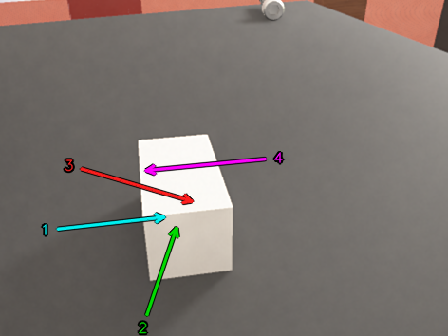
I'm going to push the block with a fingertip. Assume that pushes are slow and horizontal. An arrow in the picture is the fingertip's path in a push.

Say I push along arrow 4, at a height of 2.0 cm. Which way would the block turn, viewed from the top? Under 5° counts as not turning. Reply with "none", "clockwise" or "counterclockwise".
counterclockwise
